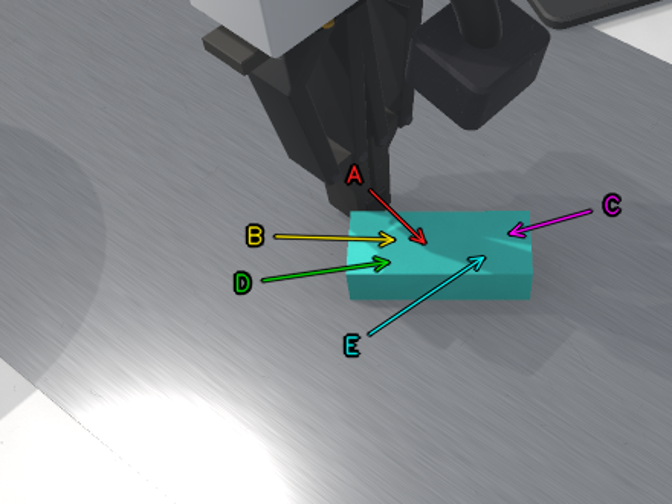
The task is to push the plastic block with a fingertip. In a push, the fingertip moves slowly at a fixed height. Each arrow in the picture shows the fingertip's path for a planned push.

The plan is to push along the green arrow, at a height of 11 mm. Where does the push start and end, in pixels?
From (263, 280) to (387, 262)

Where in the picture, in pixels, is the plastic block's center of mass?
(440, 255)

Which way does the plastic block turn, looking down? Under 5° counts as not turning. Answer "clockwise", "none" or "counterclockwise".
none
